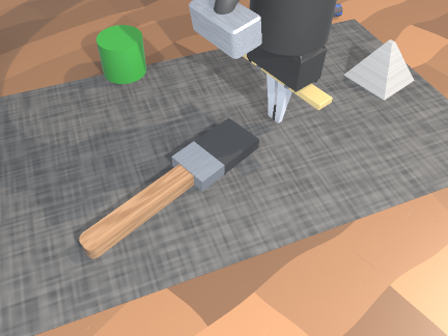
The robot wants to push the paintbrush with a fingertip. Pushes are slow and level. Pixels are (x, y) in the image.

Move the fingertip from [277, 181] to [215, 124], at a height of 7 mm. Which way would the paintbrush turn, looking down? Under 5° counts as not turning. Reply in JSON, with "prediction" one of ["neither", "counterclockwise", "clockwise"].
{"prediction": "counterclockwise"}
